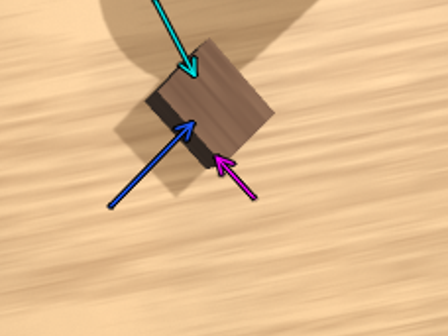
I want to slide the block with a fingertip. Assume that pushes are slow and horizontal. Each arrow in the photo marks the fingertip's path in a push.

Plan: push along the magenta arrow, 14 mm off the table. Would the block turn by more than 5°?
Yes.
